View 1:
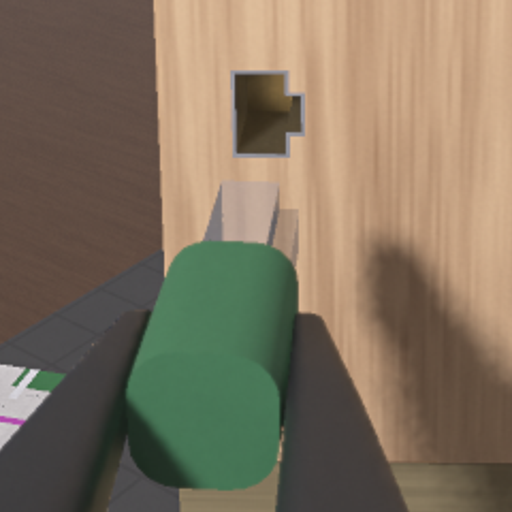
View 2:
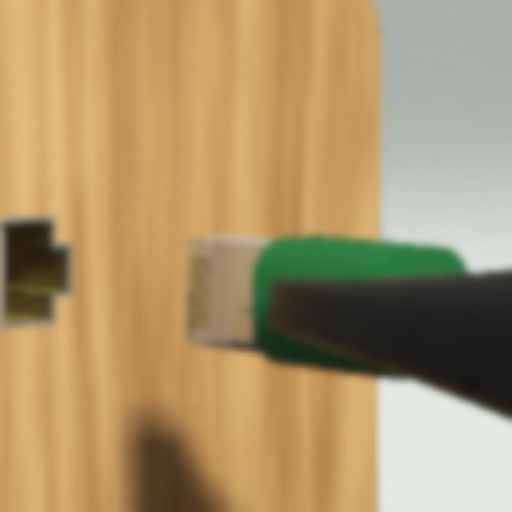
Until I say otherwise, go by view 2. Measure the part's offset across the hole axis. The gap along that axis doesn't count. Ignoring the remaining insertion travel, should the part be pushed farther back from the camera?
No.
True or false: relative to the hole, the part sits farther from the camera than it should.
True
